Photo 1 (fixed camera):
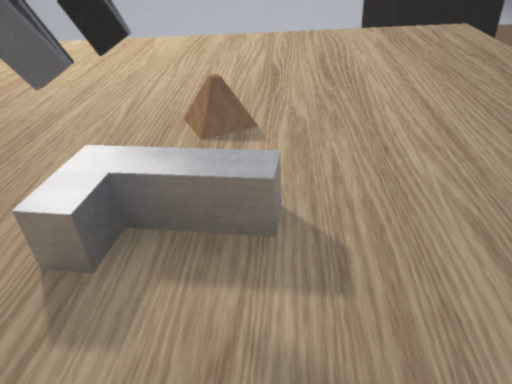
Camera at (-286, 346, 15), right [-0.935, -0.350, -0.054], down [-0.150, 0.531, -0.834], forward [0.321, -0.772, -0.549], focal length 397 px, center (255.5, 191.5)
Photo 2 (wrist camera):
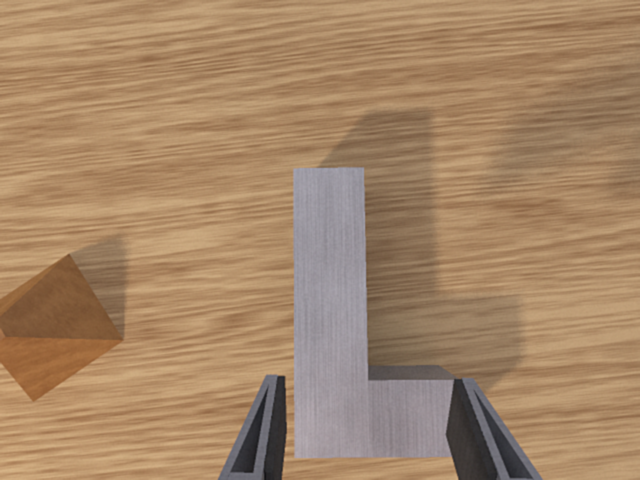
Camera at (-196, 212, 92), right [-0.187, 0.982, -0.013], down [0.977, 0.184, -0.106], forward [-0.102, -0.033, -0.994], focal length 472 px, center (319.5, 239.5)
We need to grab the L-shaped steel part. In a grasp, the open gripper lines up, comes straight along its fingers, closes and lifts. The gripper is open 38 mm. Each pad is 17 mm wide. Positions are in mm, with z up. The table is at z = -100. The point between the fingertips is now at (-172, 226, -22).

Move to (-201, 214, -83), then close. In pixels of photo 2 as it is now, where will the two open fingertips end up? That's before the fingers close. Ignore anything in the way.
(282, 279) and (385, 280)

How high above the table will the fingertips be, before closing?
17 mm

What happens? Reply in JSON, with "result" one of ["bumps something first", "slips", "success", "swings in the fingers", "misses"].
{"result": "success"}

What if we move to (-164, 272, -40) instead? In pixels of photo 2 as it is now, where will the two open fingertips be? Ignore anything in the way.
(455, 450) and (599, 453)

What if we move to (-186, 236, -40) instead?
(336, 344) and (475, 346)
